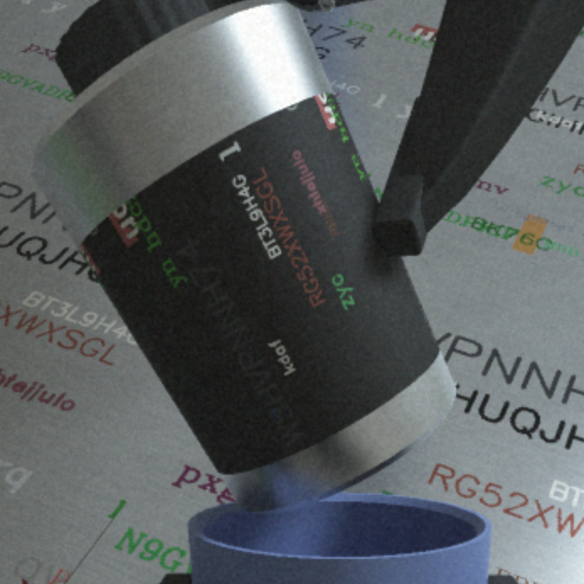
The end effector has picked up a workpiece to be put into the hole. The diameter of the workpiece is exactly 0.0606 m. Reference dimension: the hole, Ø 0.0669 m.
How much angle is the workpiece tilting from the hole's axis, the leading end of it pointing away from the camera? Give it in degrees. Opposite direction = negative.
10
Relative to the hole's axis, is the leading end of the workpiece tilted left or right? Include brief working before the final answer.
Leading end at [346, 449]
50 mm back along its center line: [242, 248]
If it were straight, that would be at [347, 224]
The difference has a component of 103.9 px left
At about 4.51 px/mm, that's 103.9 / 4.51 = 23.0 mm
Its back end leans asin(23.0 / 50) = 27° that way, so its leading end points right
=> Right
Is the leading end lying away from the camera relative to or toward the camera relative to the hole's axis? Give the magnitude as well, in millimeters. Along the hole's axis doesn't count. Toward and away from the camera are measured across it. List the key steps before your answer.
Leading end at [346, 449], hole at [340, 518]
Gap along the axis ≈ 15.9 mm
Pushed straight in, it lands at [345, 512]
Its miss has a component of 6.5 px away from the camera
Scale that way ≈ 0.83 px/mm
Offset = 6.5 / 0.83 = 7.8 mm
=> Away, 7.8 mm
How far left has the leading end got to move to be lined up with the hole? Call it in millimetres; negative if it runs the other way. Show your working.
Leading end at [346, 449], hole at [340, 518]
Gap along the axis ≈ 15.9 mm
Pushed straight in, it lands at [345, 512]
Its miss has a component of 5.5 px right
Scale that way ≈ 3.95 px/mm
Offset = 5.5 / 3.95 = 1.4 mm
=> 1.4
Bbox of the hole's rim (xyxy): [202, 494, 476, 554]
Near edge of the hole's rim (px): [339, 554]
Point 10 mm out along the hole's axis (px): [340, 478]
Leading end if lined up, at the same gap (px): [340, 453]
